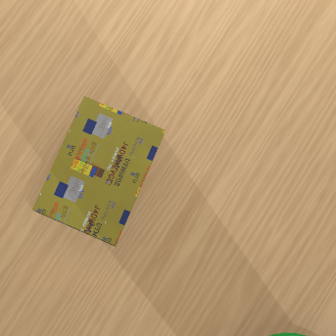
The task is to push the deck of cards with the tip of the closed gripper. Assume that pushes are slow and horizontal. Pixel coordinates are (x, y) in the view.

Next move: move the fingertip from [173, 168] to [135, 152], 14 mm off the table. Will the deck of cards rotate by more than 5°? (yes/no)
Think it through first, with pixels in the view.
In the view, it goes mostly left.
The center of mass is at [99, 171].
The push's line passes above the center of mass.
Pushing left, above the center of mass, turns it counterclockwise.
Answer: yes
